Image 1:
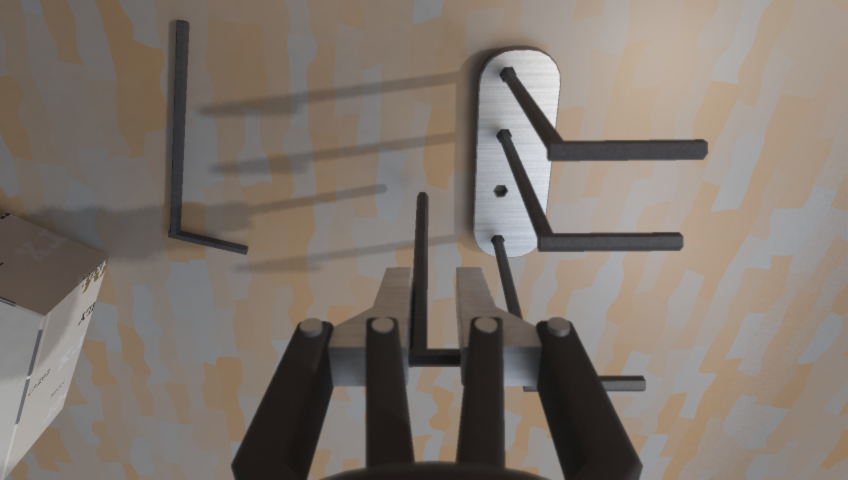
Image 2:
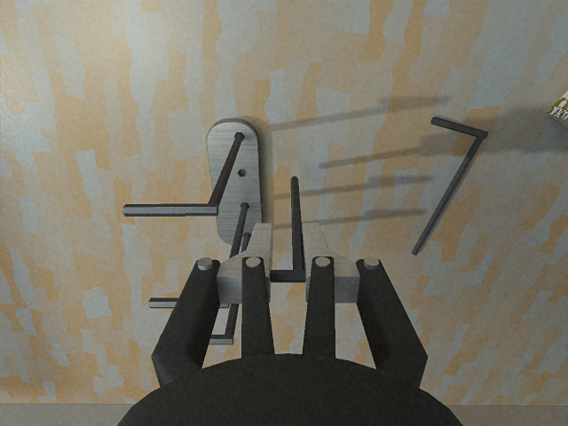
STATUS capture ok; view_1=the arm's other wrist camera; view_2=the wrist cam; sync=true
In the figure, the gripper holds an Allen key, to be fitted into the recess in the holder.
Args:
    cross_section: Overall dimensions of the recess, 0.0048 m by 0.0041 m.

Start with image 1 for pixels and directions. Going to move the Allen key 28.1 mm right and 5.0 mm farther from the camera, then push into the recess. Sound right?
Not yet. Swing the Allen key's back end 2° closer to the camera, pivoting on its tip. Then make that move, and slide it straight in.
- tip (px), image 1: (422, 196)
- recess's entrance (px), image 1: (500, 191)
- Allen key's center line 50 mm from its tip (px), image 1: (420, 277)
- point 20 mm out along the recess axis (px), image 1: (507, 215)
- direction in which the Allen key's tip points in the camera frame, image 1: [0.01, -0.51, 0.86]
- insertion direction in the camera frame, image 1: [0.01, -0.48, 0.88]
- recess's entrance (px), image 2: (242, 173)
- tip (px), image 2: (294, 179)
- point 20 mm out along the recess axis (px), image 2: (237, 189)
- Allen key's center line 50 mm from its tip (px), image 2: (296, 227)
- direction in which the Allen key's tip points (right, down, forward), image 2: [0.02, -0.45, 0.89]
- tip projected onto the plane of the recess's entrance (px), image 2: (294, 174)
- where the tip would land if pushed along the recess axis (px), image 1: (422, 189)
